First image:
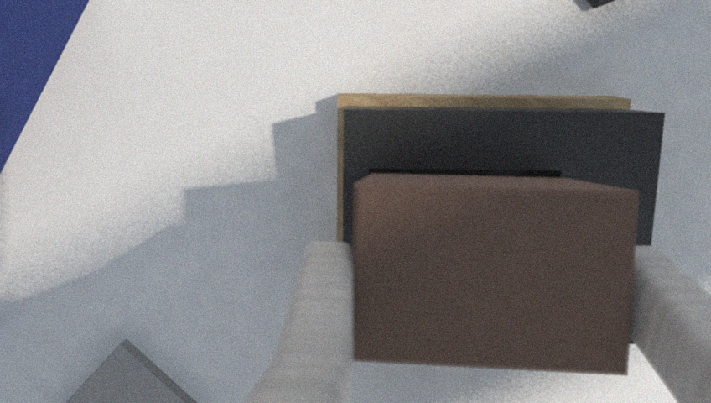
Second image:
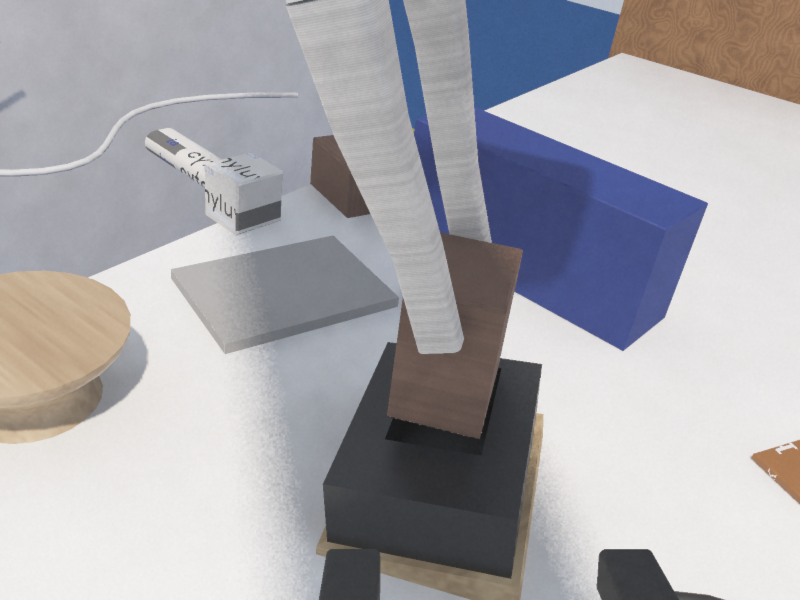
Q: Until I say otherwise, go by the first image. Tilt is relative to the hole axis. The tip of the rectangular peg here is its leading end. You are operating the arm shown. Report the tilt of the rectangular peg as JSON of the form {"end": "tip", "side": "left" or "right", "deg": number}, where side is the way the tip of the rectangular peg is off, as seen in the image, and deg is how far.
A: {"end": "tip", "side": "right", "deg": 4}
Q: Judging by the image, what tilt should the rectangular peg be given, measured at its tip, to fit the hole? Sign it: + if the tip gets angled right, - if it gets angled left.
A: -4°
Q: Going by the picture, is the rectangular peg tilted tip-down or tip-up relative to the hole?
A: tip-down
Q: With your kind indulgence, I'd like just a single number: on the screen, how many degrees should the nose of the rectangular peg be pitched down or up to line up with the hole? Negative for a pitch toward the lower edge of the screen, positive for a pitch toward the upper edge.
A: +6°
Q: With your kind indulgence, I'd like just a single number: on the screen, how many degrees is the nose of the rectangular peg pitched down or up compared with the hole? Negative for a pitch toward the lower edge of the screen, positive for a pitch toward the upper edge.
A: -6°
